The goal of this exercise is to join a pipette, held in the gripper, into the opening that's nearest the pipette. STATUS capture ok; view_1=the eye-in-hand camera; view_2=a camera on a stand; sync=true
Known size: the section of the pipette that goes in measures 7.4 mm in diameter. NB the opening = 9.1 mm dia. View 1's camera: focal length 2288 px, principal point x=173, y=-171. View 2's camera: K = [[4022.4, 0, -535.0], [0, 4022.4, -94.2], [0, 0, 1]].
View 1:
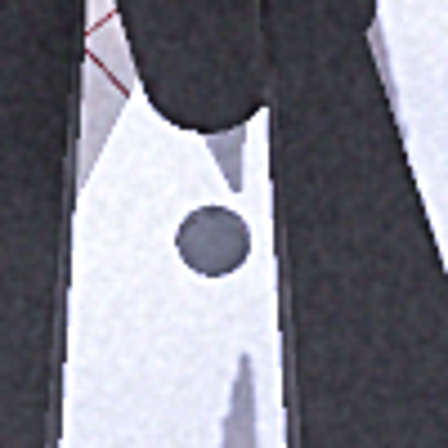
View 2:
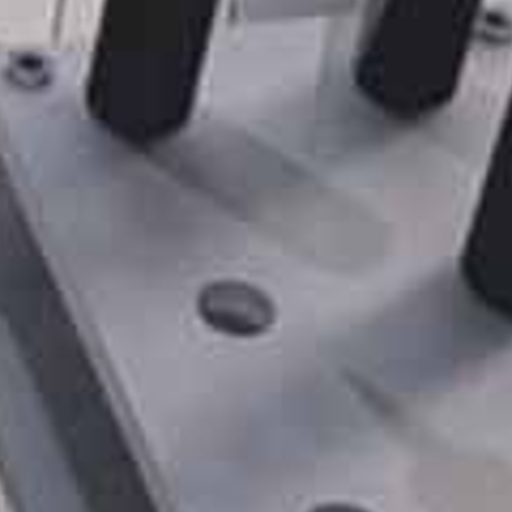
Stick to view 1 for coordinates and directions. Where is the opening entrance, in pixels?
x=213, y=240
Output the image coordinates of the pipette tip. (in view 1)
x=236, y=187
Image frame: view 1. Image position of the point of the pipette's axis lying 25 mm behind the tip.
x=219, y=114
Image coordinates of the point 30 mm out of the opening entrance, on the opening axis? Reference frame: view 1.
x=217, y=145
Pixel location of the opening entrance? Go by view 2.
x=235, y=308
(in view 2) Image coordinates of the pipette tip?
x=313, y=151
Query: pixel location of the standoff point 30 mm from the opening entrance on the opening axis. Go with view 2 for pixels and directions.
x=285, y=115
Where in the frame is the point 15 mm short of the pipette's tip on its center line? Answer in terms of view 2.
x=339, y=61
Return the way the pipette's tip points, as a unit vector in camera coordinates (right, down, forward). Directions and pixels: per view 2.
[-0.03, 0.69, 0.72]
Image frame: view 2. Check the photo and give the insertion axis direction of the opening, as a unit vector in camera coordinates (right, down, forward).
[-0.06, 0.77, 0.63]
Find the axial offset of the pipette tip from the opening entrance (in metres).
0.0261
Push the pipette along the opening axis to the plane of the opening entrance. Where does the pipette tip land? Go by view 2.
x=268, y=318
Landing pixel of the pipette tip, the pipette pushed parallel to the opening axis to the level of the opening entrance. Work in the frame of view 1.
x=231, y=266
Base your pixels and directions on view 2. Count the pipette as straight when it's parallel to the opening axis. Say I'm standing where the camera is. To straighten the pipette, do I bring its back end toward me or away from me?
Away
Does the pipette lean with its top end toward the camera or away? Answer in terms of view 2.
toward
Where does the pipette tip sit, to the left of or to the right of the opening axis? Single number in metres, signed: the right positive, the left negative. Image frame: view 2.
0.0039
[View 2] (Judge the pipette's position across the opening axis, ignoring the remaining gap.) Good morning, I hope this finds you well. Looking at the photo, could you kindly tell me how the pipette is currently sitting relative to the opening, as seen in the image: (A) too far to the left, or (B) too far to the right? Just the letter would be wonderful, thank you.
B
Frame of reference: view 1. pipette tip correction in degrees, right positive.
-5
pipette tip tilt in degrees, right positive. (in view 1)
5
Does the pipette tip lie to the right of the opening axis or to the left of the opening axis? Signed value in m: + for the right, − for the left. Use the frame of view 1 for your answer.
0.0023
